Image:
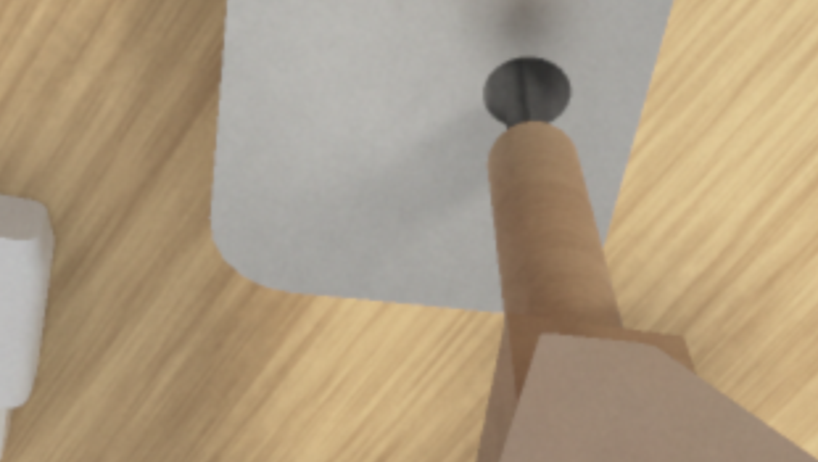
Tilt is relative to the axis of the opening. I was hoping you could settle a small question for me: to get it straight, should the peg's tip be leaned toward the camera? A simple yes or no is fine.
Yes

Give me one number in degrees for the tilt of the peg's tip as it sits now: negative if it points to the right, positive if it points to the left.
+2°

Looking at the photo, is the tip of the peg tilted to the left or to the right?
To the left.
